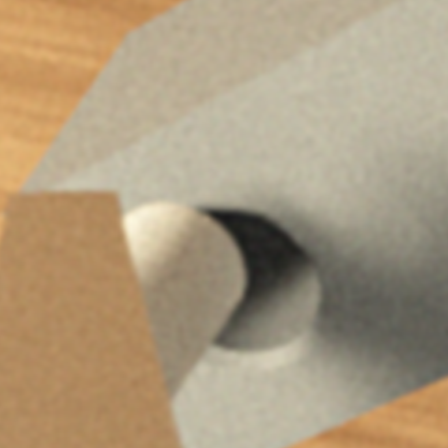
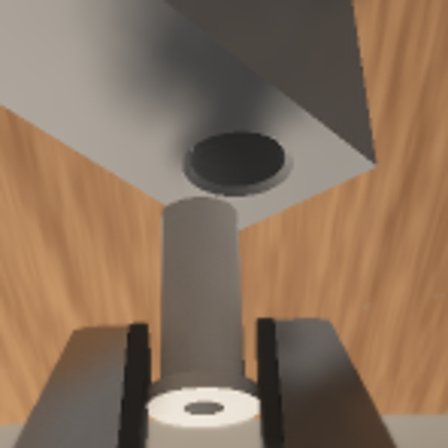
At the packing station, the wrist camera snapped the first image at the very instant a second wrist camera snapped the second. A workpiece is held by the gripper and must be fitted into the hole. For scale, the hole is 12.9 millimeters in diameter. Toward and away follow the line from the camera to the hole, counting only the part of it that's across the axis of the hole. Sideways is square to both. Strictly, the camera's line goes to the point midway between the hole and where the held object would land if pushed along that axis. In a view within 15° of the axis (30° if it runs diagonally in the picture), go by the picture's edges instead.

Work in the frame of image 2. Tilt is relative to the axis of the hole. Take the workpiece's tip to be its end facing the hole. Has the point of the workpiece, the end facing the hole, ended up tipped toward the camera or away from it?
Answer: Toward the camera
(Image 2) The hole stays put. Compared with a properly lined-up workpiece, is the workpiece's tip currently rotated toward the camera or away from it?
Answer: The tip is rotated 4° toward the camera.
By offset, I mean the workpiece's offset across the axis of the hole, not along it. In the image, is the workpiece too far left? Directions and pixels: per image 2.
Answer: Yes
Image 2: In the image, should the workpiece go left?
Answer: No
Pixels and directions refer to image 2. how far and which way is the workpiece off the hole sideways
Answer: 5.3 mm left
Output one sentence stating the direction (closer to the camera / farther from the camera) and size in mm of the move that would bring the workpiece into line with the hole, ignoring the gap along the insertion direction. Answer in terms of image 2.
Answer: Move it 2.6 mm closer to the camera.
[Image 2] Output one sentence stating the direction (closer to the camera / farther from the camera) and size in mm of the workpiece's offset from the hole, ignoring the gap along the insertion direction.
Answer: The workpiece is 2.6 mm farther from the camera.
